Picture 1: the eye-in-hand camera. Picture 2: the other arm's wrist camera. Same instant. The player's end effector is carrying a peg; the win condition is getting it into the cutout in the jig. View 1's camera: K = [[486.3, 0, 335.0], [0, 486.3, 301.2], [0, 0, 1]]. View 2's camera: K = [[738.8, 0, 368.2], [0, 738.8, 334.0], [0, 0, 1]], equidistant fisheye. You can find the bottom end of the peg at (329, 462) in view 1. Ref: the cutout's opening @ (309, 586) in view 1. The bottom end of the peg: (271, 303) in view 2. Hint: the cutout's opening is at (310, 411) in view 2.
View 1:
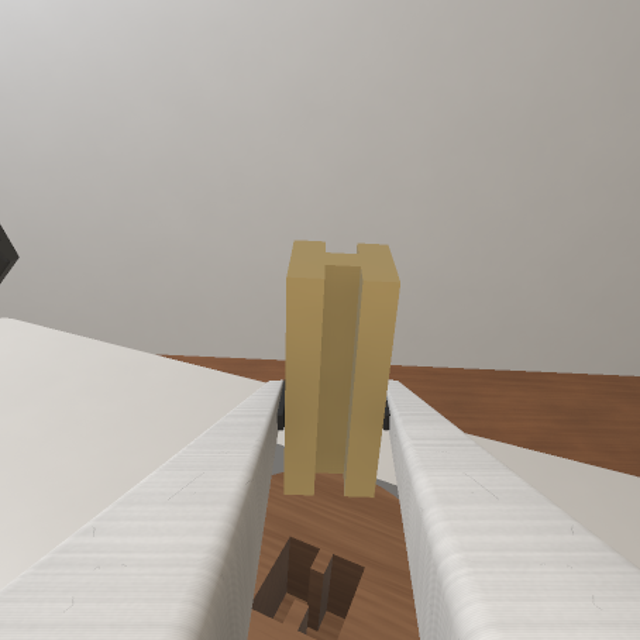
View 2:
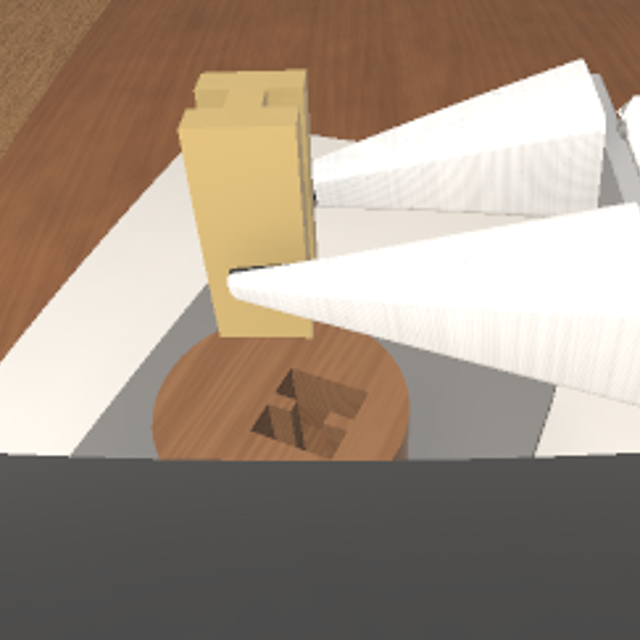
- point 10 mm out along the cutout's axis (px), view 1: (311, 564)
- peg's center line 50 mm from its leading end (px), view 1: (339, 309)
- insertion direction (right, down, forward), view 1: [-0.08, 0.91, 0.41]
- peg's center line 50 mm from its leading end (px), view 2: (250, 148)
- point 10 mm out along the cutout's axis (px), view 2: (307, 391)
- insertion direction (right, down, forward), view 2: [0.03, 0.69, 0.73]
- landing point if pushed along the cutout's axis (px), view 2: (288, 404)
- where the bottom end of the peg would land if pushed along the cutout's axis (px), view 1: (318, 566)
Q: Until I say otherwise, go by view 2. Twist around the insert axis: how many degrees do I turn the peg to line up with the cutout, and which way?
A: 22°, clockwise
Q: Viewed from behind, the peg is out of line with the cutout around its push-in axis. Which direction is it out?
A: Counterclockwise
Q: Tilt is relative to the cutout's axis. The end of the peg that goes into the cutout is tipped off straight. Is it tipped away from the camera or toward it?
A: away
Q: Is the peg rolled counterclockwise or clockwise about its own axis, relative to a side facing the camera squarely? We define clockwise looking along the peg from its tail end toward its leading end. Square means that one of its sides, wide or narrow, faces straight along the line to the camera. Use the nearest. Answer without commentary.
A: clockwise
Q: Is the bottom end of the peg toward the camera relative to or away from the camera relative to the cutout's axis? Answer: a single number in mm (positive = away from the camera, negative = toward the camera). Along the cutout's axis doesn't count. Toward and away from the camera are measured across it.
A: 4
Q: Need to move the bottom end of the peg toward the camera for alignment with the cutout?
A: yes
